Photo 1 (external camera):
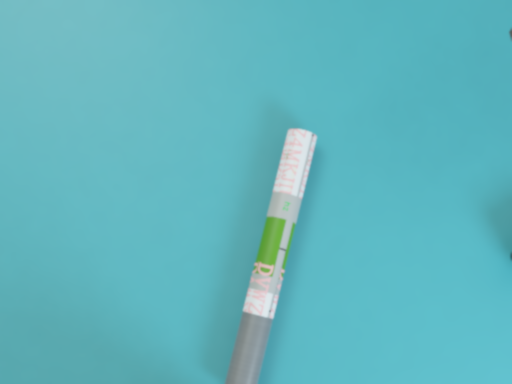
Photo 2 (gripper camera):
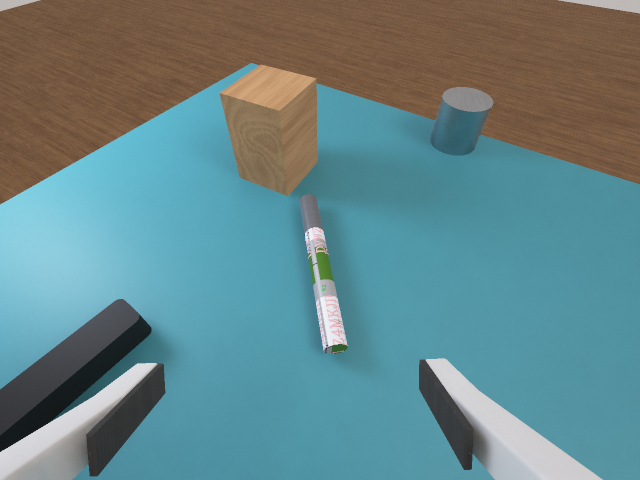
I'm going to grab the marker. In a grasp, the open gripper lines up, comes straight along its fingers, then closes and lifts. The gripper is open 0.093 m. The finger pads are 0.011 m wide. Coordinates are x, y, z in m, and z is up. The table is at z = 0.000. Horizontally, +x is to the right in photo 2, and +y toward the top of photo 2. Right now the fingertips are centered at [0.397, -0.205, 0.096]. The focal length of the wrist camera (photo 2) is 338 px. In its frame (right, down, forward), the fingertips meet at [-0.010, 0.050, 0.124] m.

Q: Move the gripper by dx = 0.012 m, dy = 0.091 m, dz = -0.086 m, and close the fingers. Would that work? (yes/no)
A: yes

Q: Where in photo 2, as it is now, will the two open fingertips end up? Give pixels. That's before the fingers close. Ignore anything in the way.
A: [258, 287] and [385, 286]
